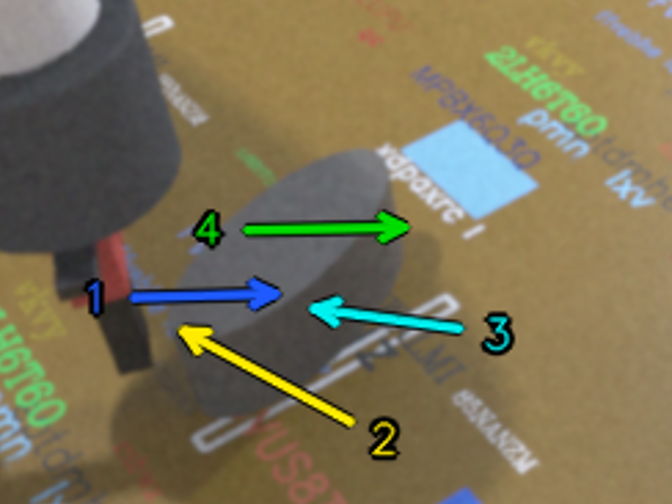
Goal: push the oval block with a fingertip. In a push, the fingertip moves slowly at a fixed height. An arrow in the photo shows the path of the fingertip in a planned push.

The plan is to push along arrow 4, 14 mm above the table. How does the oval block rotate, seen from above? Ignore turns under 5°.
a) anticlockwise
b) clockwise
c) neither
b
